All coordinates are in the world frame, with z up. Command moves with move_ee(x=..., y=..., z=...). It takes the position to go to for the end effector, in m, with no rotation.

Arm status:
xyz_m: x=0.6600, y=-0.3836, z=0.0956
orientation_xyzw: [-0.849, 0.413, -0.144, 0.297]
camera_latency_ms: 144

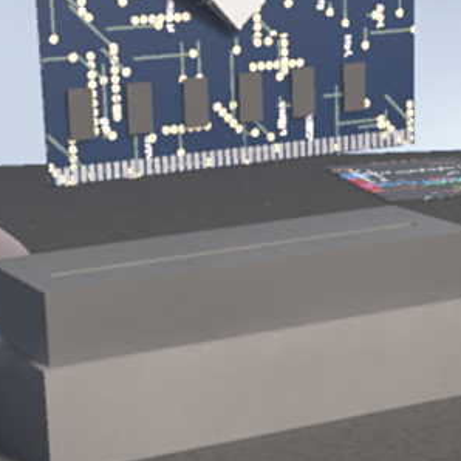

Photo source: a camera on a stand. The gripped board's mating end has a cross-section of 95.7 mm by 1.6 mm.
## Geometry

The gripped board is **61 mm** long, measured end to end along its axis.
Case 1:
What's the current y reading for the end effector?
-0.3836 m
